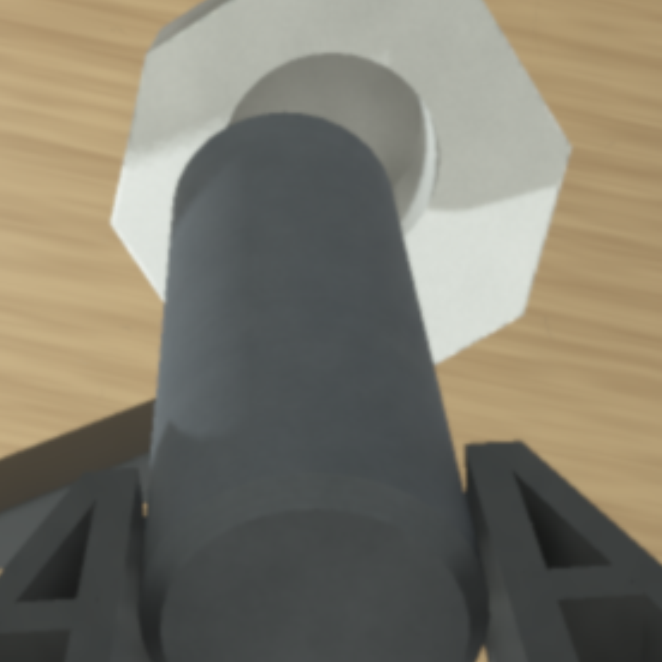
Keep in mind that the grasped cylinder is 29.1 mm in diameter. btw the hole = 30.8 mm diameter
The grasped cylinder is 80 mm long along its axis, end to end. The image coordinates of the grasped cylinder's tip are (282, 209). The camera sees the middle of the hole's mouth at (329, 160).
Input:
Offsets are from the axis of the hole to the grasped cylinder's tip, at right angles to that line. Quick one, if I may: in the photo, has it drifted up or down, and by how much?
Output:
Down, 3.2 mm

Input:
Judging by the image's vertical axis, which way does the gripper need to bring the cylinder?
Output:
Up

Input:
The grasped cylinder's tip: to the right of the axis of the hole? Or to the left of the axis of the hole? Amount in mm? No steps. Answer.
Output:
6.8 mm left

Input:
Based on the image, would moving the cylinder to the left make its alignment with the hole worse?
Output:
Yes

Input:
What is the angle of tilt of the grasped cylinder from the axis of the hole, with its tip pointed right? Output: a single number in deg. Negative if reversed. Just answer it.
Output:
-2

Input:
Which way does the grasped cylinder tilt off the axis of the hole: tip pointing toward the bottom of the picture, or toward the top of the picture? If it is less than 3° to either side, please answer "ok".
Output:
Up

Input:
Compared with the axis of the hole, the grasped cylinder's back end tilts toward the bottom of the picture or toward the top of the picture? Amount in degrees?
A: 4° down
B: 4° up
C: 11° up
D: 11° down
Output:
D
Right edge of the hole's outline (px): (439, 162)
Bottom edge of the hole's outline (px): (326, 264)
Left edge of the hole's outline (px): (221, 158)
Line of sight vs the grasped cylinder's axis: 26°
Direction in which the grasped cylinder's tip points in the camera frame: [0.06, -0.43, 0.90]
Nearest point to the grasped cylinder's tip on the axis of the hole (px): (334, 186)
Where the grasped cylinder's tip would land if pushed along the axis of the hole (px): (281, 181)
